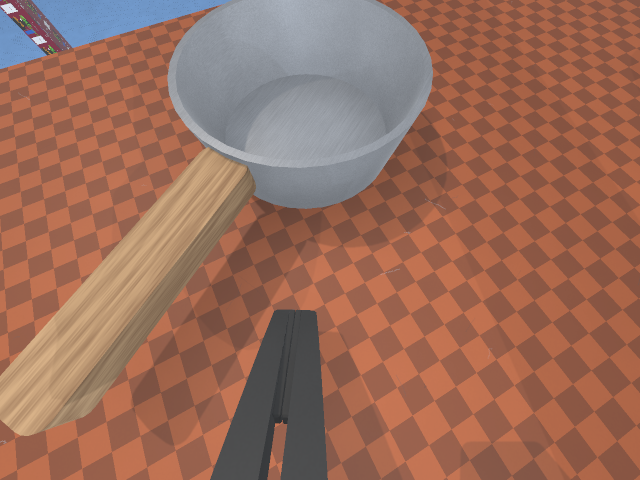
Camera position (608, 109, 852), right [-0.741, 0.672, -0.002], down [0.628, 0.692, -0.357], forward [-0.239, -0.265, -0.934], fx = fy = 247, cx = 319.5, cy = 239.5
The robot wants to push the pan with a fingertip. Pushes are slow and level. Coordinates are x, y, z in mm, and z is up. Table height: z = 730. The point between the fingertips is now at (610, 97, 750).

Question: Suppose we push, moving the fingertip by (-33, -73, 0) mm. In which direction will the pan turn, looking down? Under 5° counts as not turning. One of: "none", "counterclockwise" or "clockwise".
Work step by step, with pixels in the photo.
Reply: The push goes from (295, 313) to (252, 156).
In the photo, it goes mostly up.
The center of mass is at (297, 121). Projected to the push's height, it's at (296, 117).
The push's line passes left of the center of mass.
Pushing up, left of the center of mass, turns it clockwise.
Answer: clockwise

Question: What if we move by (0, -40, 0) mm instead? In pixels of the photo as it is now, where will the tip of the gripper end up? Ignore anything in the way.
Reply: (237, 243)

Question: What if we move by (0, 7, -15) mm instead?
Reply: (308, 327)

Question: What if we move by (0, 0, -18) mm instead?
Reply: (299, 316)

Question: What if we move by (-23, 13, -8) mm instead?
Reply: (357, 299)

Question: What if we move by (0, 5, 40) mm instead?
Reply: (294, 316)

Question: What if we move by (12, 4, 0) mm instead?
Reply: (278, 343)
